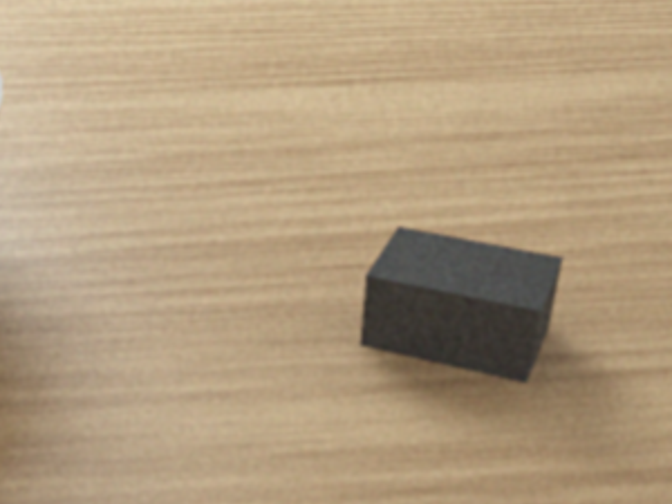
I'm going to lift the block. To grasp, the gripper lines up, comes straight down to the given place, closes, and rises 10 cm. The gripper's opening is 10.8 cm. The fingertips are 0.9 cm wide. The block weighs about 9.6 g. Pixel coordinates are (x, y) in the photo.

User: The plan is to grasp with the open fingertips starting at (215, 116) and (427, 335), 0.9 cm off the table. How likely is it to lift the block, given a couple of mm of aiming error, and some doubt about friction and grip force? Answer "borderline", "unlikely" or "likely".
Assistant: unlikely
